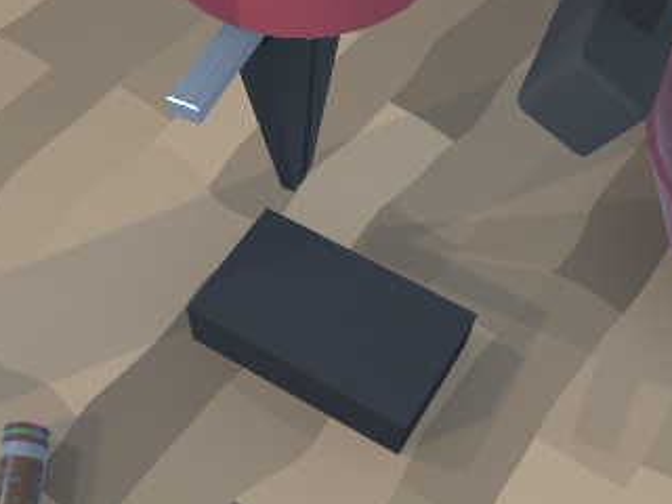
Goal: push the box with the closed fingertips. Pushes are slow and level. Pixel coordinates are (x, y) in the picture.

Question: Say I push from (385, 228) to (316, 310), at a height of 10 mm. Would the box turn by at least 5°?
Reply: Yes.
